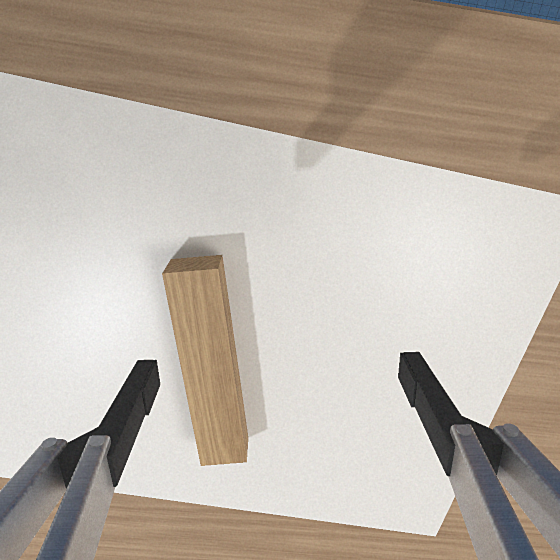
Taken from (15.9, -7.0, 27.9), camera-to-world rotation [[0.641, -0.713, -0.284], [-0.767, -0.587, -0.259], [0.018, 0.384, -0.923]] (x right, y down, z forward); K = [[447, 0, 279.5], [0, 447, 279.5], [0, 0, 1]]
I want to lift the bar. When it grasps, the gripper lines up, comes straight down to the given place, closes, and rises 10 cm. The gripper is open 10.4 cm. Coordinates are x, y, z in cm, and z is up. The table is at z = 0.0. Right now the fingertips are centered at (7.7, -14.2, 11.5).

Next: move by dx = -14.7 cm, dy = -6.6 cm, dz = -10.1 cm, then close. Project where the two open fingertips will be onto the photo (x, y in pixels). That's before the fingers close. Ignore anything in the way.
(153, 467) and (288, 463)

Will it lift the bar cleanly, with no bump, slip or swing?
No.

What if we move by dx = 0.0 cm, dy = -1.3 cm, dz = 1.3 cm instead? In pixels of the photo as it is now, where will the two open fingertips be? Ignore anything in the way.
(178, 407) and (429, 399)

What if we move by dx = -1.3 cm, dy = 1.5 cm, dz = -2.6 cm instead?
(130, 341) and (343, 335)

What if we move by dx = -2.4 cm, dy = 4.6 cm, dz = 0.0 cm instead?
(35, 350) and (282, 343)

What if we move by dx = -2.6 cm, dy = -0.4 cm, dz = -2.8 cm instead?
(149, 377) and (353, 371)

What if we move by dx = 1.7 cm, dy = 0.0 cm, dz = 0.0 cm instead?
(182, 344) and (428, 337)

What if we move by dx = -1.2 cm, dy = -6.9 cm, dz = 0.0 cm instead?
(266, 465) and (482, 458)

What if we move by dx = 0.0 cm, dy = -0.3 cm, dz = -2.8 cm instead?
(176, 342) and (387, 336)
